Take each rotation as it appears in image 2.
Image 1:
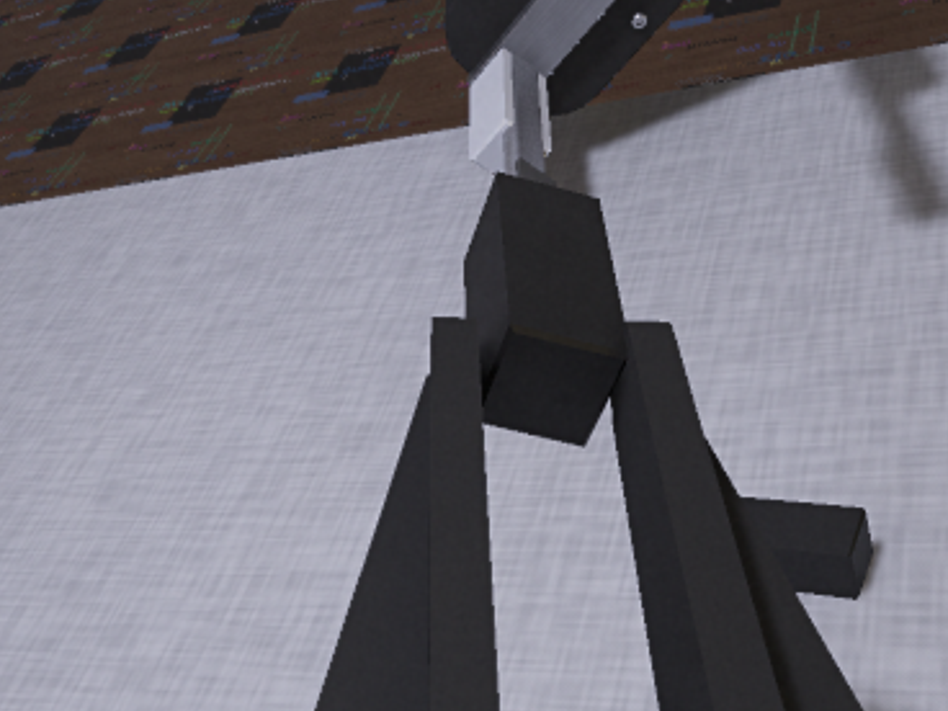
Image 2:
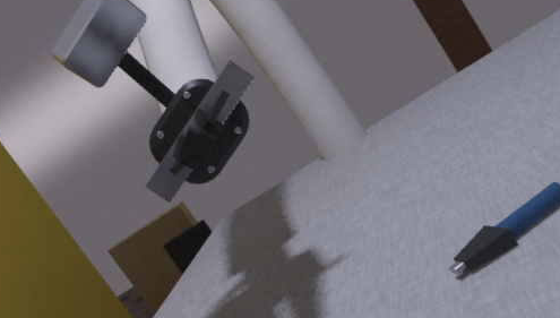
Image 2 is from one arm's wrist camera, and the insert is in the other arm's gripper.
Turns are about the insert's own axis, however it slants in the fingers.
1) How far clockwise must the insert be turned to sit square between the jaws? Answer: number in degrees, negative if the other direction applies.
15
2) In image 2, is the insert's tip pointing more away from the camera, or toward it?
Toward
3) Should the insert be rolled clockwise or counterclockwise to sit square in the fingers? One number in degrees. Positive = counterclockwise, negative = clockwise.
-15
